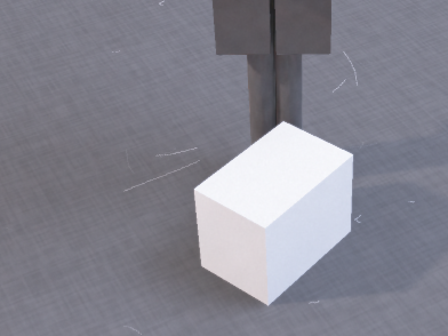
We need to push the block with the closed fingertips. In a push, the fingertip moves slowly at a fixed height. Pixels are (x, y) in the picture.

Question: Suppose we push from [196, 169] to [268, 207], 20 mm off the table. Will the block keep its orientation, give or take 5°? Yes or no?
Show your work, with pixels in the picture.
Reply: In the picture, it goes mostly right.
The center of mass is at [276, 211].
The push's line passes through the center of mass.
Pushing right, through the center of mass, slides it with almost no turn.
Answer: Yes
